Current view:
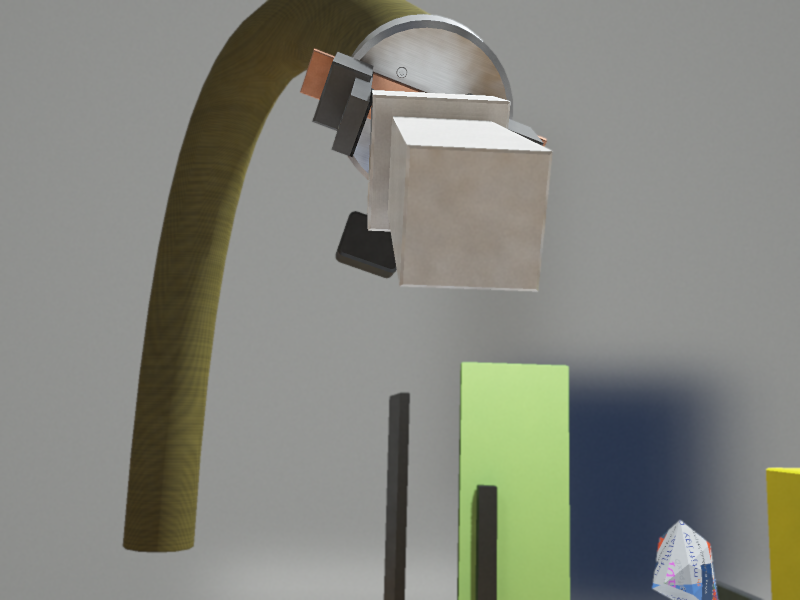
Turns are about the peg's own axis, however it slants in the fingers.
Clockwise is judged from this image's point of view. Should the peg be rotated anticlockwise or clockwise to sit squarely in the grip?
Clockwise
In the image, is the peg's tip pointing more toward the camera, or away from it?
Toward
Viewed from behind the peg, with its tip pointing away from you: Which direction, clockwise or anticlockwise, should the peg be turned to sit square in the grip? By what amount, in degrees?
18° anticlockwise
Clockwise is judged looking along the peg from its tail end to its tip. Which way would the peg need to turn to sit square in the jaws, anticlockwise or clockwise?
Anticlockwise
